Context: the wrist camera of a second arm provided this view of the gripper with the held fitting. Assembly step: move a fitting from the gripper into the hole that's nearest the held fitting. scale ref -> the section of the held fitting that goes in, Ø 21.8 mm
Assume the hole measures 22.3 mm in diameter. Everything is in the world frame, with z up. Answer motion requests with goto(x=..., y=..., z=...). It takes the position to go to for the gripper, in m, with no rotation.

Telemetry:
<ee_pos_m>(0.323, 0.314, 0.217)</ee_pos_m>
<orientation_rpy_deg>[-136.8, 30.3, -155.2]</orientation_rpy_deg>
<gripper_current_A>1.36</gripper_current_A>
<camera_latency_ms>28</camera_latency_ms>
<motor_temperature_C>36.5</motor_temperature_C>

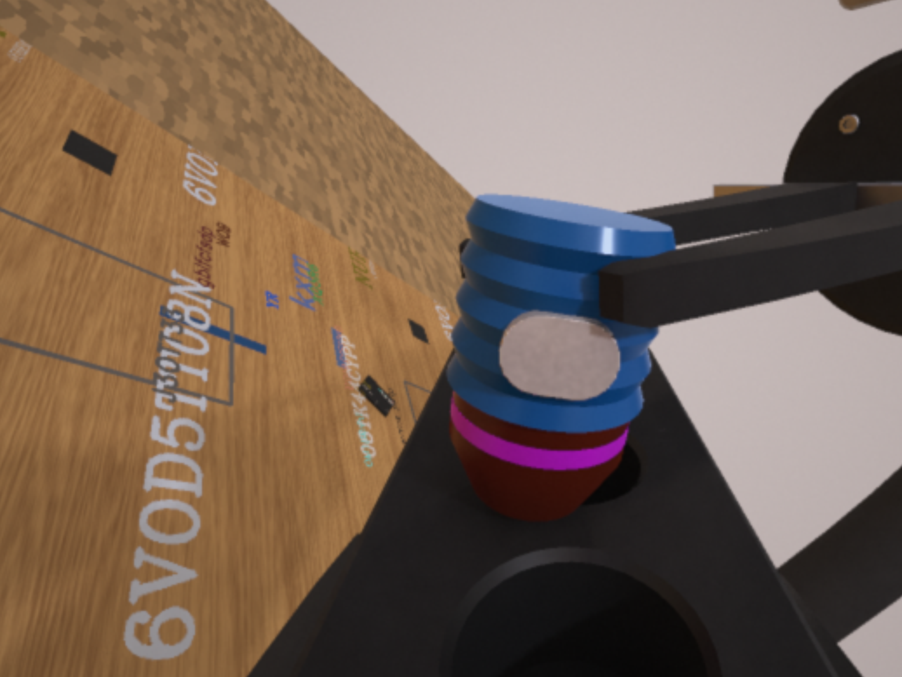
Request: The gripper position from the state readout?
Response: (0.323, 0.314, 0.217)
